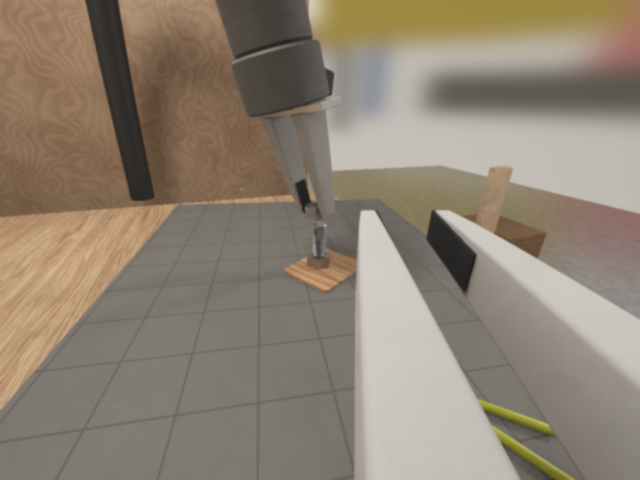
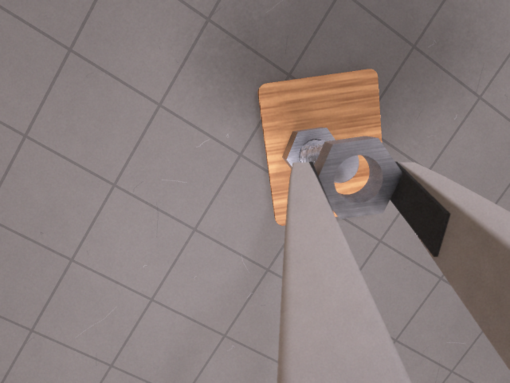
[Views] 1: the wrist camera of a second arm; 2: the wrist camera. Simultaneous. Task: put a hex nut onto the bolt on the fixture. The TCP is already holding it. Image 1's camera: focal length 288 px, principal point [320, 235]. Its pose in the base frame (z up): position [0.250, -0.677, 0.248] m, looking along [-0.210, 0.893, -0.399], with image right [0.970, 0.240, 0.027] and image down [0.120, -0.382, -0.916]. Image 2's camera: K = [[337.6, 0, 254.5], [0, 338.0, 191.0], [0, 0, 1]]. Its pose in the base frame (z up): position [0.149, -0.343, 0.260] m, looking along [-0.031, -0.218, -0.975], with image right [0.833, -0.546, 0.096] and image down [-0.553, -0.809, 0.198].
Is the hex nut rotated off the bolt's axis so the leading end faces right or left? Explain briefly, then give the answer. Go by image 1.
Leading end at [318, 216]
10 mm back along its center line: [317, 208]
If it were straight, that would be at [318, 208]
The difference has a component of 0.7 px left
At about 0.91 px/mm, that's 0.7 / 0.91 = 0.8 mm
Its rear end leans asin(0.8 / 10) = 5° that way, so its leading end points right
Answer: Right
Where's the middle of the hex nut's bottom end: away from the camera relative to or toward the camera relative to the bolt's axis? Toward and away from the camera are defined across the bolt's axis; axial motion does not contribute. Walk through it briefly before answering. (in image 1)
Image 1: leading end at [318, 216], bolt at [319, 223]
Image 2: leading end at [347, 173], bolt at [340, 164]
Let g be the gap along the axis, d the offset away from image 1's camera, and s the offset to the right in image 1
s ≈ -1.9 mm
In image 1 it looks 7.6 mm out along the axis: 0.93 g + 0.36 d = 7.6
In image 2 it looks 3.5 mm out along the axis: 0.36 g - 0.85 d + 0.38 s = 3.5
Solving: g = 8.7 mm, d = -1.3 mm
Answer: Toward
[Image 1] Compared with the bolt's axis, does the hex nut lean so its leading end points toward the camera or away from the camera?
Toward
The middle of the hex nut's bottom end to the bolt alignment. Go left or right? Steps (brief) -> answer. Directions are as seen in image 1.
Leading end at [318, 216], bolt at [319, 223]
Gap along the axis ≈ 8.7 mm
Pushed straight on, it lands at [318, 224]
Its miss has a component of 1.7 px left
Scale that way ≈ 0.89 px/mm
Offset = 1.7 / 0.89 = 1.9 mm
Answer: Right
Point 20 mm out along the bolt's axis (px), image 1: [320, 206]
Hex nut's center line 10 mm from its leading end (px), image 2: [355, 177]
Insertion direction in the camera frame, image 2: [-0.10, -0.20, 0.98]
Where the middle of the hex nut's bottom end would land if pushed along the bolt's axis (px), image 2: [339, 169]
